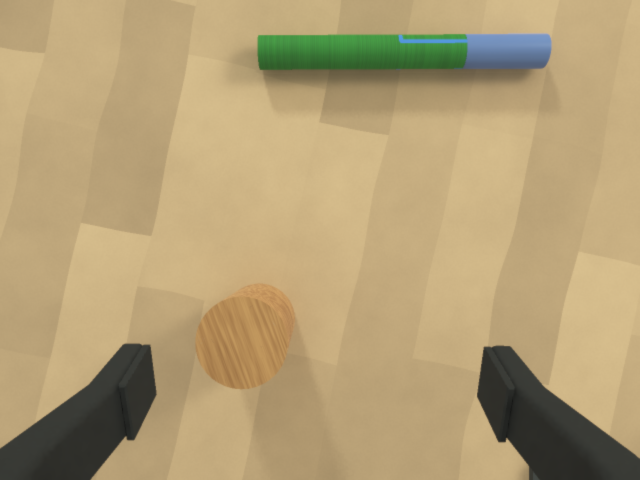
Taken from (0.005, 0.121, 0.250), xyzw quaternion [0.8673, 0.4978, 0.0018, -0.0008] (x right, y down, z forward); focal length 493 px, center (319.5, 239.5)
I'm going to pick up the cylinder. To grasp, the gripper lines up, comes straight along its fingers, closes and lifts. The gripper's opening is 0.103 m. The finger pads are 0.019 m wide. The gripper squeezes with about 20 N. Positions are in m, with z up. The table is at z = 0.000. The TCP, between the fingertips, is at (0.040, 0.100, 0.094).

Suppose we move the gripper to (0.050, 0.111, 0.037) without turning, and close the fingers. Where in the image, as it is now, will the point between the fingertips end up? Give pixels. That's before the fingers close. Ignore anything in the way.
(351, 341)

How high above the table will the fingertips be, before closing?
0.037 m

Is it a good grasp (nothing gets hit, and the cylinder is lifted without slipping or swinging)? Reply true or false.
false
